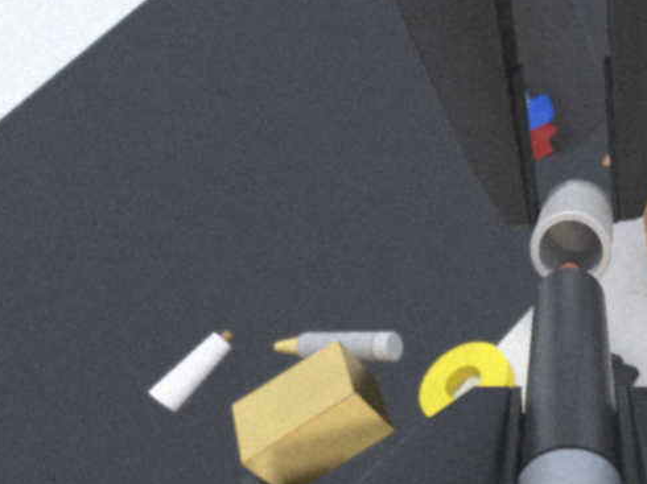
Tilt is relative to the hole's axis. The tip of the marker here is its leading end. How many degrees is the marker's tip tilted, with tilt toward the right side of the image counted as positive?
-4°
